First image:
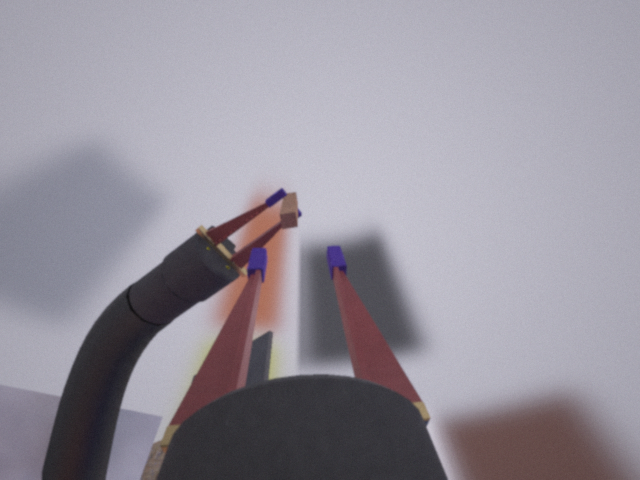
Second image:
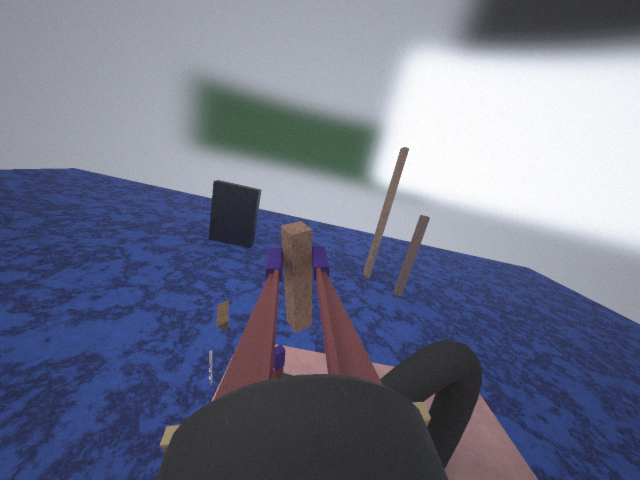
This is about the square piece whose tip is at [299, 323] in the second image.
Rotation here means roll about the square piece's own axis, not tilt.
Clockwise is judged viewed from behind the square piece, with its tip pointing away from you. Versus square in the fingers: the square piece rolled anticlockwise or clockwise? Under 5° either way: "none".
anticlockwise

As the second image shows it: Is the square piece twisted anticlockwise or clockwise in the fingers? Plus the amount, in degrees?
28° anticlockwise

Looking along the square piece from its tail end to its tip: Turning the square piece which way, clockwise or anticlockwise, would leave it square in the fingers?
clockwise
